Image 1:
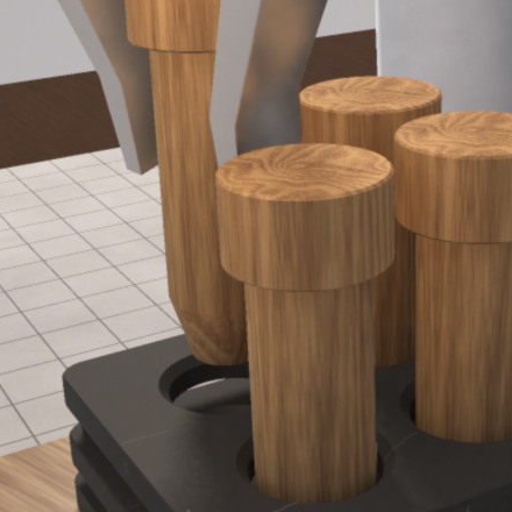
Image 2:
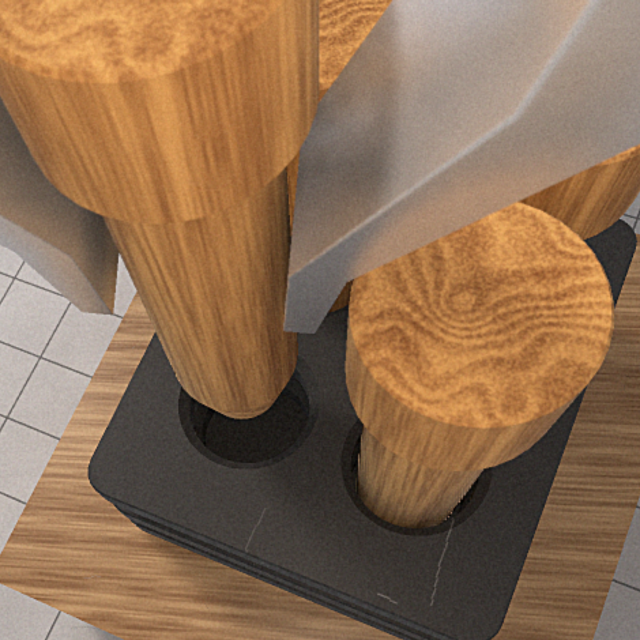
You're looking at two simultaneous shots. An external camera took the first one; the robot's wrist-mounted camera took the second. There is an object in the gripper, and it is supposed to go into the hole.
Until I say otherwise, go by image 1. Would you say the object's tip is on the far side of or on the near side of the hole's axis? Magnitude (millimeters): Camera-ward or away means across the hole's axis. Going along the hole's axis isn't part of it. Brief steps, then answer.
Image 1: leading end at [227, 349], hole at [228, 379]
Image 2: leading end at [243, 385], hole at [248, 401]
Let g be the gap along the axis, d the offset away from image 1's camera, and s the offset to the right in image 1
s ≈ 0.2 mm
In image 1 it looks 6.1 mm out along the axis: 0.88 g + 0.47 d = 6.1
In image 2 it looks 3.4 mm out along the axis: 0.42 g + 0.8 d + 0.42 s = 3.4
Solving: g = 6.6 mm, d = 0.7 mm
Final answer: Far side, 0.7 mm

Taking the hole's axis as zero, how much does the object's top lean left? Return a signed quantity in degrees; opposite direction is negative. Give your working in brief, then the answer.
Leading end at [227, 349]
50 mm back along its center line: [213, 117]
If it were straight, that would be at [212, 117]
The difference has a component of 0.9 px right
At about 5.19 px/mm, that's 0.9 / 5.19 = 0.2 mm
Its top leans asin(0.2 / 50) = 0° that way
Final answer: 0

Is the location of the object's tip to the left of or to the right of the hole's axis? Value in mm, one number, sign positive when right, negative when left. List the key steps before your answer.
Leading end at [227, 349], hole at [228, 379]
Gap along the axis ≈ 6.6 mm
Pushed straight in, it lands at [229, 377]
Its miss has a component of 0.9 px right
Scale that way ≈ 4.78 px/mm
Offset = 0.9 / 4.78 = 0.2 mm
Final answer: +0.2
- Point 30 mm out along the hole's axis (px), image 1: [219, 246]
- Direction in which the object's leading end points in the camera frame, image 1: [0.03, 0.94, 0.35]
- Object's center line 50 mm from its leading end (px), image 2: [198, 208]
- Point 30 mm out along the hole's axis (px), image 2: [227, 324]
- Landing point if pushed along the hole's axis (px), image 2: [247, 399]
